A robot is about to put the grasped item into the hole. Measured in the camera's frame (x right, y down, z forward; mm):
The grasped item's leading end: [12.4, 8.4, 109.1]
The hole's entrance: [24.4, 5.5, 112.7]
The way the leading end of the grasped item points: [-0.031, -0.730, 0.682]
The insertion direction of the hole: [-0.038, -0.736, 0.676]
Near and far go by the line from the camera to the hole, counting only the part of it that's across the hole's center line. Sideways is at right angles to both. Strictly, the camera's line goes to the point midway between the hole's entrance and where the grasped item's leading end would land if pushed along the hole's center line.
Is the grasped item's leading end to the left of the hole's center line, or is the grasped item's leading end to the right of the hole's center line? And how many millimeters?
Left, 11.6 mm
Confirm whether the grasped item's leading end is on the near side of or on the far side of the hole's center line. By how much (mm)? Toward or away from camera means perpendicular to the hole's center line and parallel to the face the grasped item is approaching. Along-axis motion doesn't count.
Near side, 3.6 mm
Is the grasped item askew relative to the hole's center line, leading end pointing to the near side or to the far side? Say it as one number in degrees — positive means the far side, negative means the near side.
0.6
